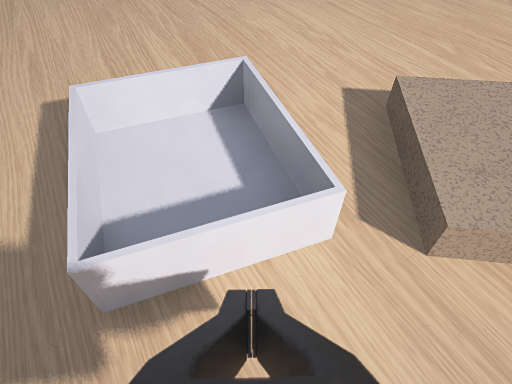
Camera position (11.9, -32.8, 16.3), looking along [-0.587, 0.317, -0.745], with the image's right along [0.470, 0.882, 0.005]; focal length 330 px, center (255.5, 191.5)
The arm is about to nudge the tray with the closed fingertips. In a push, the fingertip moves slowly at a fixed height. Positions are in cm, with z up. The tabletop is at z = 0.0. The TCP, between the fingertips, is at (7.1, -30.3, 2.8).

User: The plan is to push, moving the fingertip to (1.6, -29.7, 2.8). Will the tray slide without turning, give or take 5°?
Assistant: Yes

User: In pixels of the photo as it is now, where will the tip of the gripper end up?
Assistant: (213, 214)

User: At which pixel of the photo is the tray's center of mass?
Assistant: (191, 164)

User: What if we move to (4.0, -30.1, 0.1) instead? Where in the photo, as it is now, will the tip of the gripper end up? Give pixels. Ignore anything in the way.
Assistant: (229, 279)

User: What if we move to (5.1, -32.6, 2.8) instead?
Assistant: (184, 294)

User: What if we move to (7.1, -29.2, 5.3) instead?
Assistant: (277, 269)

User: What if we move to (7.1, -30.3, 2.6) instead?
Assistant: (251, 312)

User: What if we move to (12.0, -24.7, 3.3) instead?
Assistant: (446, 350)

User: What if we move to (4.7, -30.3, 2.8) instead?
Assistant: (227, 266)
